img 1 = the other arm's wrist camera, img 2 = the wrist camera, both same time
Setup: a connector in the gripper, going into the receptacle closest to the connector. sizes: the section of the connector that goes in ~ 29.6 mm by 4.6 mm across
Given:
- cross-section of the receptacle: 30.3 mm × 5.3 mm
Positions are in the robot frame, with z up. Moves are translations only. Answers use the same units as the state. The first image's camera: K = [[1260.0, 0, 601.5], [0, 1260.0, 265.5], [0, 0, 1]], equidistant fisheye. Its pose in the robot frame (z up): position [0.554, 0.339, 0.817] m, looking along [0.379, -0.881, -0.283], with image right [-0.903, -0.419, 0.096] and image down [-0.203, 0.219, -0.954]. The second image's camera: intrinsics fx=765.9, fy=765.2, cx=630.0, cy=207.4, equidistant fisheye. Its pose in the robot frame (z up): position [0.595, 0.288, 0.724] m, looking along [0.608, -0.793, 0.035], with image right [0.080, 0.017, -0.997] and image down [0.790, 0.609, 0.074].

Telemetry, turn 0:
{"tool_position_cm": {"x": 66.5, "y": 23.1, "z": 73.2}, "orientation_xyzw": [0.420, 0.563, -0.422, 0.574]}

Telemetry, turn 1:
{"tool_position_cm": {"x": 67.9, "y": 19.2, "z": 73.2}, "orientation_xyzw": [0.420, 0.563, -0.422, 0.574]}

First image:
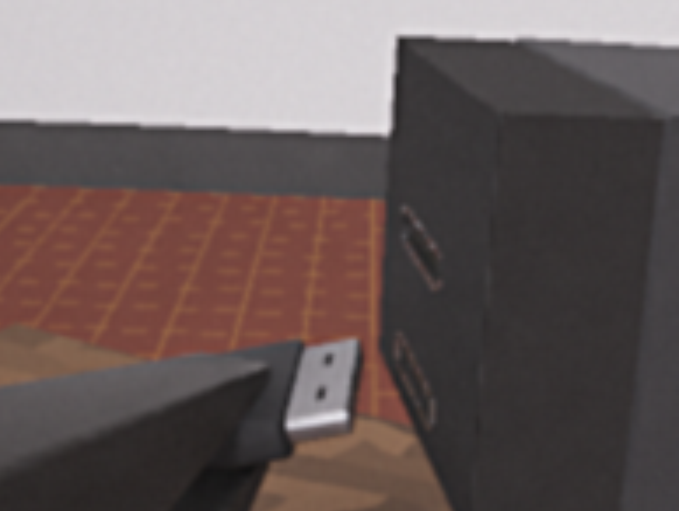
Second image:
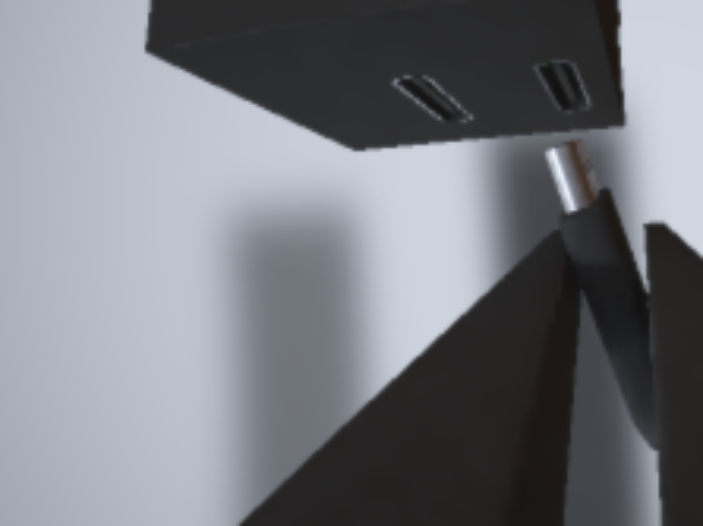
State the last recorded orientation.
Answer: [0.420, 0.563, -0.422, 0.574]

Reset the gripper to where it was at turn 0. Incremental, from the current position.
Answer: {"x": -1.4, "y": 3.9, "z": 0.0}
